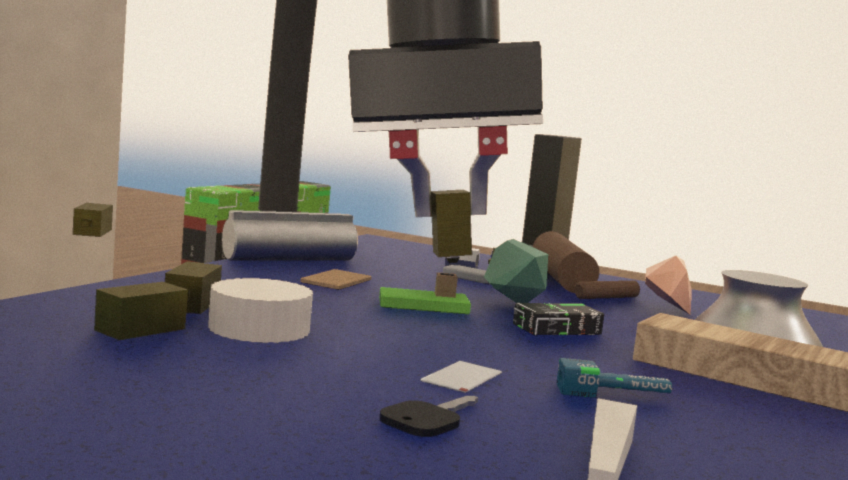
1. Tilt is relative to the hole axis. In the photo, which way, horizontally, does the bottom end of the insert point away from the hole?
Right

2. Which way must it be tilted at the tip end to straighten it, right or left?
left

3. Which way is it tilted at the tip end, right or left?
right

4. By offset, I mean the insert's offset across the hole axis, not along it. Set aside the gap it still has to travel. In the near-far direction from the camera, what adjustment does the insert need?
Move it farther from the camera.

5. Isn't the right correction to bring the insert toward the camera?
No

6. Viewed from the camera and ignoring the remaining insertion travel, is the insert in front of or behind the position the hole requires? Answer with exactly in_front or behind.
in_front

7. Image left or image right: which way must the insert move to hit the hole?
Image left

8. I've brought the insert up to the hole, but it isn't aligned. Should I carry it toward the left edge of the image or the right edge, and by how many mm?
The left edge, 2.6 mm
